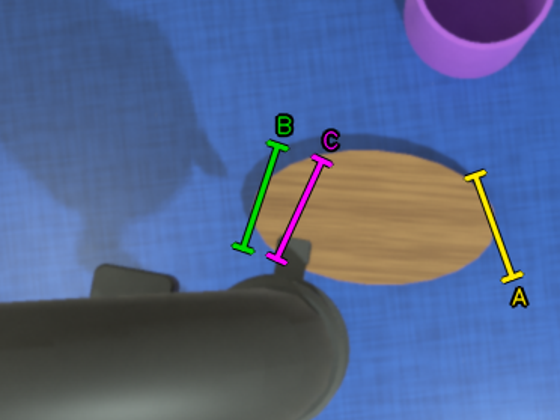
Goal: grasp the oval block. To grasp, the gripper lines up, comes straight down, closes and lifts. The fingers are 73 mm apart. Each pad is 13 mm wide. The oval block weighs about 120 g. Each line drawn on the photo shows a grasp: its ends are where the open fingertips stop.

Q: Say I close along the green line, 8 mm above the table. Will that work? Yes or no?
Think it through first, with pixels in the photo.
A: Open fingertips: (243, 248) and (277, 145)
Way in: clear.
The fingers overlap it by 10 mm from their tips.
They meet a corner or a slope.
That's too steep for friction to hold.
Answer: No
